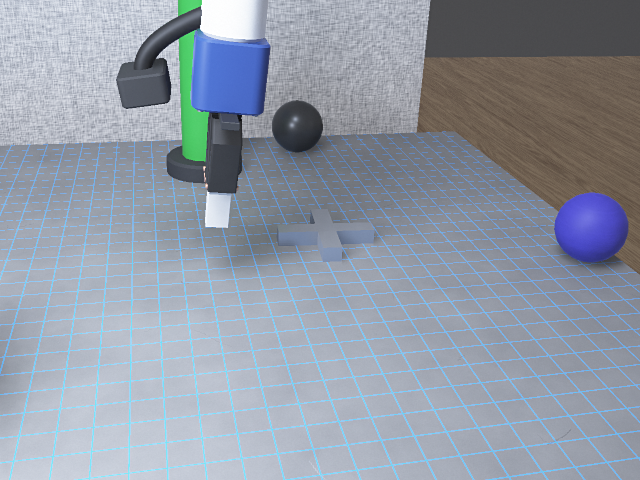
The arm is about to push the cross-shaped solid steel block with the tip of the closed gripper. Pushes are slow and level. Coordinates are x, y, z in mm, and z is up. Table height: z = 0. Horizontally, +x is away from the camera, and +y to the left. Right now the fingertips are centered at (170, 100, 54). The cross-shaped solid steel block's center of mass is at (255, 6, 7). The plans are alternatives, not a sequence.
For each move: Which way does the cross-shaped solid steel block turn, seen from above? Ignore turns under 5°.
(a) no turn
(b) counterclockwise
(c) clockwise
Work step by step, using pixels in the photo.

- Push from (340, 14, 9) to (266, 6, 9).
Center of mass: (325, 234)
Path: (316, 198) to (324, 227)
Looking along the push, its line passes 1 mm left of the center of mass.
That leaves almost no lever to turn it.
Answer: a

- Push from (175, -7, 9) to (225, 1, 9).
Center of mass: (325, 234)
Path: (340, 272) to (331, 246)
The line of the push goes through the center of mass.
That leaves almost no lever to turn it.
Answer: a

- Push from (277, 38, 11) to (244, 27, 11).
Center of mass: (325, 234)
Path: (293, 220) to (303, 235)
Looking along the push, its line passes 24 mm right of the center of mass.
Pushing on the right turns it counterclockwise.
Answer: b

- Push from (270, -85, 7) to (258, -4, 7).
Center of mass: (325, 234)
Path: (415, 231) to (335, 233)
Looking along the push, its line passes 1 mm right of the center of mass.
That leaves almost no lever to turn it.
Answer: a

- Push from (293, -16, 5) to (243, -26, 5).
Center of mass: (325, 234)
Path: (345, 221) to (358, 243)
Looking along the push, its line passes 29 mm left of the center of mass.
Pushing on the left turns it clockwise.
Answer: c

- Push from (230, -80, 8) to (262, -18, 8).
Center of mass: (325, 234)
Path: (415, 248) to (348, 231)
Looking along the push, its line passes 16 mm right of the center of mass.
Pushing on the right turns it counterclockwise.
Answer: b
